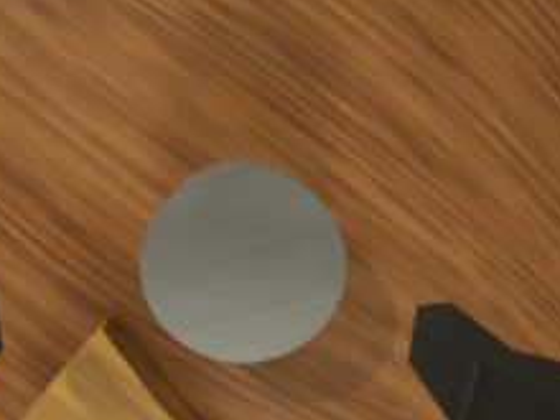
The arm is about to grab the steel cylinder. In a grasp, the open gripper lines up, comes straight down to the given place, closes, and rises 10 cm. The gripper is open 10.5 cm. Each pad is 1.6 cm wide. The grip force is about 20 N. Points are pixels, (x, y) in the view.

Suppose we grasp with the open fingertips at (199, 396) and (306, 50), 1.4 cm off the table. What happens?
It's held firmly, and lifts cleanly.
